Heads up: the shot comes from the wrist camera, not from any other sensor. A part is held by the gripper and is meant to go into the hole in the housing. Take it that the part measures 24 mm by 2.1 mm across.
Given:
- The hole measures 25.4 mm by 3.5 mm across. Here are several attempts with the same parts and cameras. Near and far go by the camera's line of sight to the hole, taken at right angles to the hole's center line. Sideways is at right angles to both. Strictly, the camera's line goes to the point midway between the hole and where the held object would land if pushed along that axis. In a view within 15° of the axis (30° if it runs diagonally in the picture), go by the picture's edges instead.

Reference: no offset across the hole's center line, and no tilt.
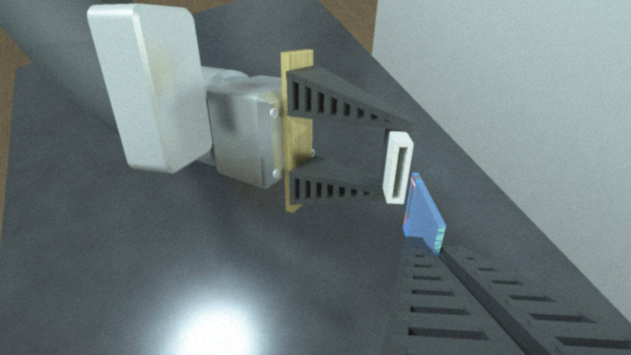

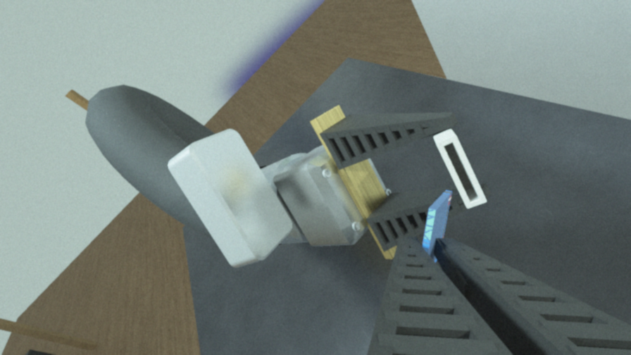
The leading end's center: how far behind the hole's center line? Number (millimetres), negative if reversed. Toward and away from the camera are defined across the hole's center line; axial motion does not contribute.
11.2

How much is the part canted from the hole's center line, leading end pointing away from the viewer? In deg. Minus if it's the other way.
16

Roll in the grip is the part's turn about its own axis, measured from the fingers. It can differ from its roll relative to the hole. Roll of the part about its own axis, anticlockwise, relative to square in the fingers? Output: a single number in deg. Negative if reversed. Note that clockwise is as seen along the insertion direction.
-4

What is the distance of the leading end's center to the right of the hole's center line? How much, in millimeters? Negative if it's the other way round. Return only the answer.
-12.0

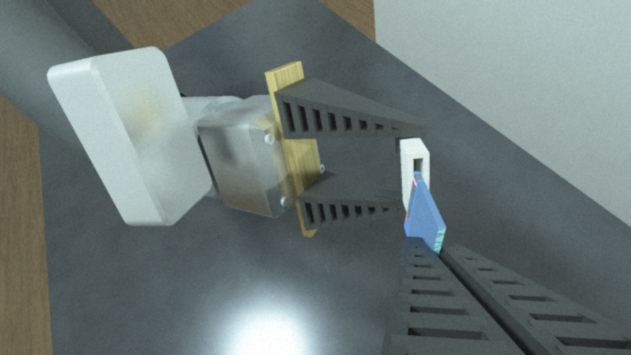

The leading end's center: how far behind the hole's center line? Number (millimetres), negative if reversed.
0.9

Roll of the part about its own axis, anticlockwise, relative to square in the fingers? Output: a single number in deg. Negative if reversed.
0

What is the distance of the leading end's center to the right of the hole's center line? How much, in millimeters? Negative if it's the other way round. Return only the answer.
-4.0

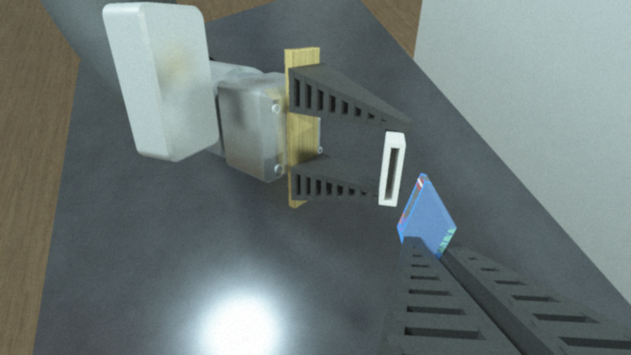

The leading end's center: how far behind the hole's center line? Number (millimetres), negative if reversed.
2.2

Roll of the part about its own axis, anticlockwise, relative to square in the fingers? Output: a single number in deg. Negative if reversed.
-13

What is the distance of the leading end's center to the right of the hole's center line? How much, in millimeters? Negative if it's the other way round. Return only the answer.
6.6

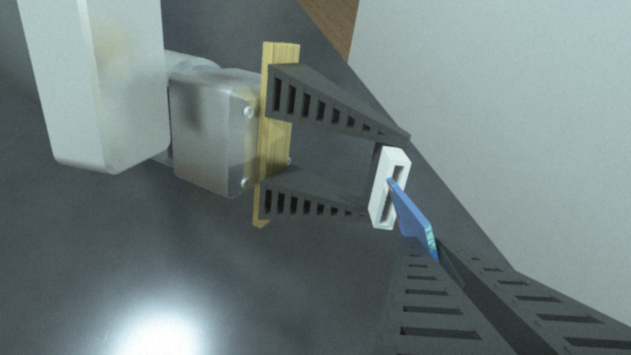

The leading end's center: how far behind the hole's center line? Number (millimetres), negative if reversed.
2.5

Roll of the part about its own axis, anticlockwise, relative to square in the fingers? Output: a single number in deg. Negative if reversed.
21

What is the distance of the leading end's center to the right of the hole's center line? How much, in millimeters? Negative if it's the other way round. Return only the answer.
0.2

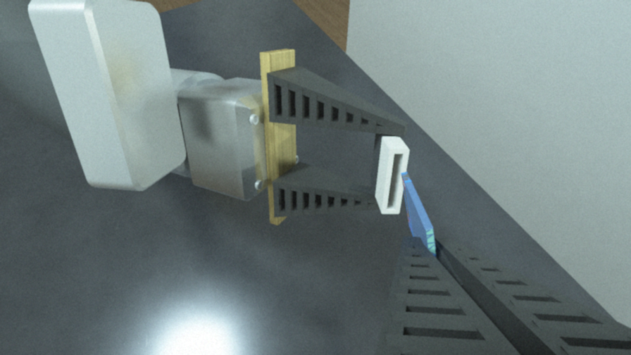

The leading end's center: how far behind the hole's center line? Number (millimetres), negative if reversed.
1.4

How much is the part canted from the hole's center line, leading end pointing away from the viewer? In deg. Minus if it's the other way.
0

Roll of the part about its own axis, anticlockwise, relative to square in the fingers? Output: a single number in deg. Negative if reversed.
16

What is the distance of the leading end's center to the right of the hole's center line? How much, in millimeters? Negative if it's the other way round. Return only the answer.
1.4

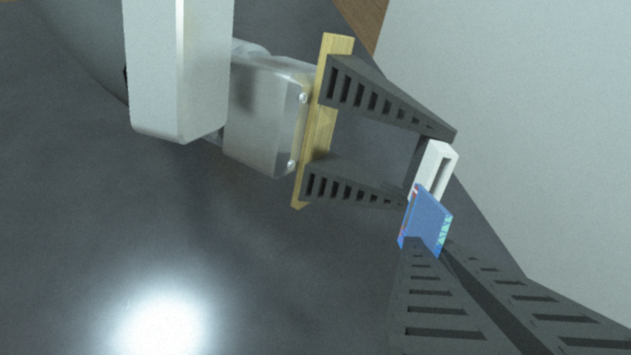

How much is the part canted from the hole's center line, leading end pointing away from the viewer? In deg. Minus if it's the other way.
9

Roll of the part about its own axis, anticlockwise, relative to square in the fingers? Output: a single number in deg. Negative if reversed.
-10

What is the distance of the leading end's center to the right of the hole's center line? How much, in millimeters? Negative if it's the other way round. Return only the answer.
-13.4
